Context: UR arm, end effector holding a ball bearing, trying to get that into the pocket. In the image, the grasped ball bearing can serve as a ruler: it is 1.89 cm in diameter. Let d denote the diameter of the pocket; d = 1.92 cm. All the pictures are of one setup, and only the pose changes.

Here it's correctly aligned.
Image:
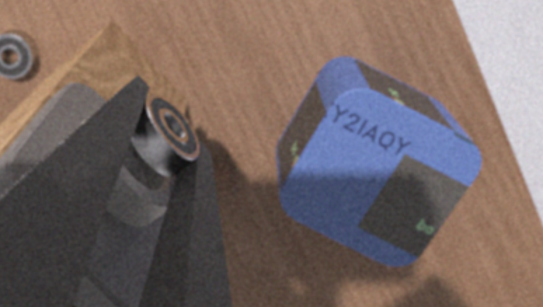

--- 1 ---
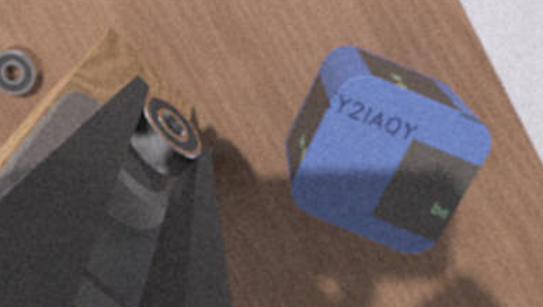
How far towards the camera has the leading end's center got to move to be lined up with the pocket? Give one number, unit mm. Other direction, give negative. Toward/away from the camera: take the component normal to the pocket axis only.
0
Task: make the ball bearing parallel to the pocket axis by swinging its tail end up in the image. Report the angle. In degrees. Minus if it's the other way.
0.0
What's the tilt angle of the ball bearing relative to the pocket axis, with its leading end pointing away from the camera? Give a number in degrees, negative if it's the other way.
0.0
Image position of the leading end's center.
(154, 142)
